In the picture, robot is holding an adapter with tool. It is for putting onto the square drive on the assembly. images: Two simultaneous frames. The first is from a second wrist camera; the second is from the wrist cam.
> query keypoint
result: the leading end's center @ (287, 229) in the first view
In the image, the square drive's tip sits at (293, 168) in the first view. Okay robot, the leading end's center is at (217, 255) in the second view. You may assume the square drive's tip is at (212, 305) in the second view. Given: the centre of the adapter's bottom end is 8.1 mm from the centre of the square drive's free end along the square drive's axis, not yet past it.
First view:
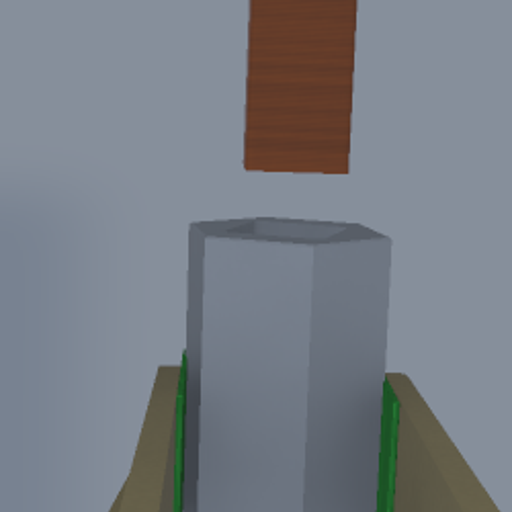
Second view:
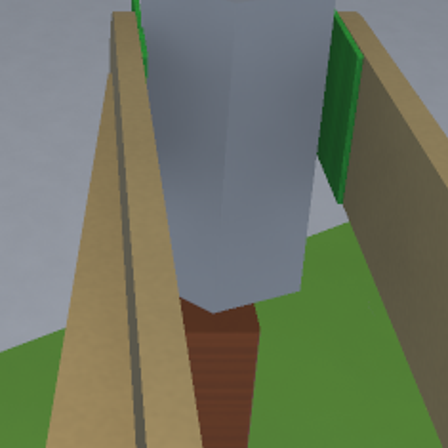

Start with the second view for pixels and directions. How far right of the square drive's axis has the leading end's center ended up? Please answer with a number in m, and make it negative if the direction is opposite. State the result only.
0.0001
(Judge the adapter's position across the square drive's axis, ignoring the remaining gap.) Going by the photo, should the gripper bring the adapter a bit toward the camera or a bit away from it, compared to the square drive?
A bit toward the camera, 1.5 mm.
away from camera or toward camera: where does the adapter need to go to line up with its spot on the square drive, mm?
toward camera, 1.5 mm
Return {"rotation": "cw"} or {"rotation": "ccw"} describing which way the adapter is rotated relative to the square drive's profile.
{"rotation": "ccw"}
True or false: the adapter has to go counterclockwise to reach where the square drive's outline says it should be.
False.
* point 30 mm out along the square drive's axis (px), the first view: (283, 397)
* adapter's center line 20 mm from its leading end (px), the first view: (281, 380)
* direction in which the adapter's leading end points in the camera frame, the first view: [0.03, -0.99, -0.13]
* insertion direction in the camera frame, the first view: [0.03, -0.99, -0.14]
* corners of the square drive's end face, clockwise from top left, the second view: (167, 279), (248, 279), (261, 332), (174, 332)
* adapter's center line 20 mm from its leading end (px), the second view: (226, 139)
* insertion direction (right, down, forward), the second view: [0.00, 0.89, 0.45]
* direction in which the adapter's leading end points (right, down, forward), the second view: [0.01, 0.89, 0.46]
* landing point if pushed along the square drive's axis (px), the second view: (214, 298)
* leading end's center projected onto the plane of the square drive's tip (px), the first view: (290, 167)
